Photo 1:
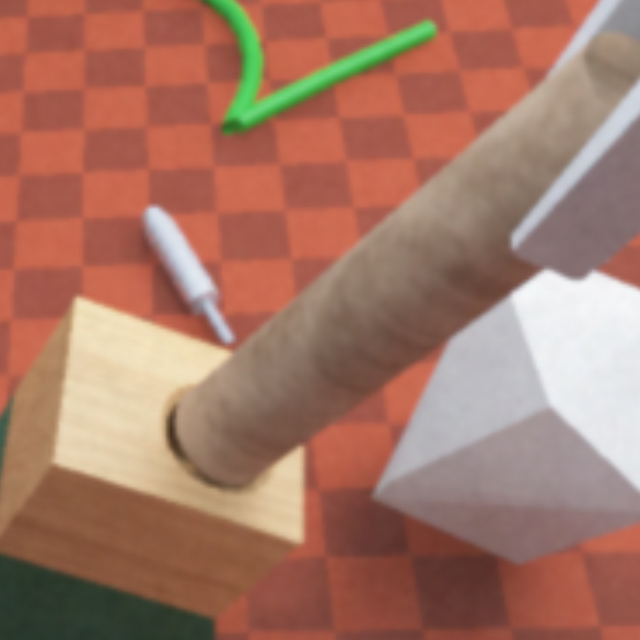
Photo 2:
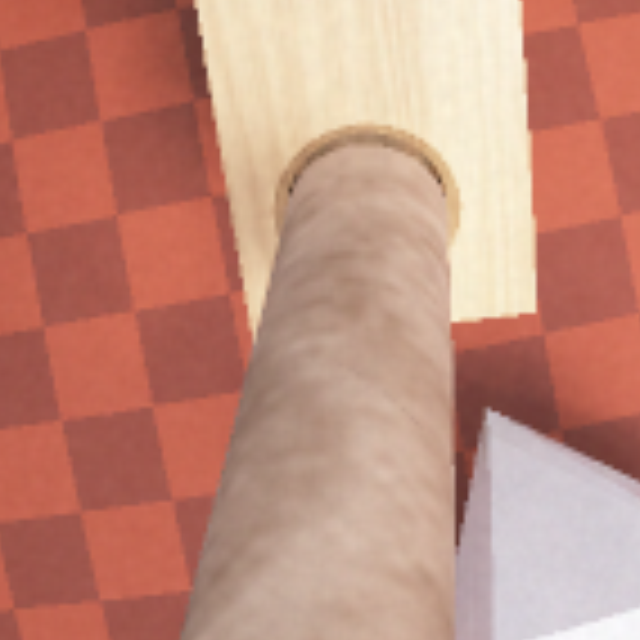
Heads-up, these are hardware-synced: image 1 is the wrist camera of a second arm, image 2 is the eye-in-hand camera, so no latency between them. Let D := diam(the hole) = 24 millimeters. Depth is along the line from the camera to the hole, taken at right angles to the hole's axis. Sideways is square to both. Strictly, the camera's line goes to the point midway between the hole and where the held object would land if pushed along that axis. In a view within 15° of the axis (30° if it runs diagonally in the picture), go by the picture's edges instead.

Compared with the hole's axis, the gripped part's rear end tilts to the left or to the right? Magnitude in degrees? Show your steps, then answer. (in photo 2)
Tip at (367, 217)
50 mm back along its center line: (343, 439)
If it were straight, that would be at (377, 407)
The difference has a component of 36.5 px to the left
At about 9.43 px/mm, that's 36.5 / 9.43 = 3.9 mm
Its rear end leans asin(3.9 / 50) = 4° that way, so its tip points to the right
So: 4 degrees left

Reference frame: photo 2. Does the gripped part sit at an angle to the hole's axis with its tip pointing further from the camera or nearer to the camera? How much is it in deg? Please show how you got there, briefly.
If it were straight, the gripped part would be seen about 24° from end-on
It's seen about 29° from end-on
Its rear end leans 29 - 24 = 5° further from the camera, so its tip points nearer to the camera
So: 5 degrees nearer
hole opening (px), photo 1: (219, 437)
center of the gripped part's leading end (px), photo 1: (223, 433)
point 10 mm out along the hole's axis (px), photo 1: (241, 412)
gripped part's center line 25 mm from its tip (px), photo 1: (289, 381)
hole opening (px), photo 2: (367, 212)
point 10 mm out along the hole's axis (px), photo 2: (369, 240)
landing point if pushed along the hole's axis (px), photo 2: (367, 213)
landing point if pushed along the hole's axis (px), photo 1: (219, 437)

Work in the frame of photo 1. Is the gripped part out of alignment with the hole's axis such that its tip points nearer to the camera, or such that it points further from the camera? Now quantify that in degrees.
2 degrees further

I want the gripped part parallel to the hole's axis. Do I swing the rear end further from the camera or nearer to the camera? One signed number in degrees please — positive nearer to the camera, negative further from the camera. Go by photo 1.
-2
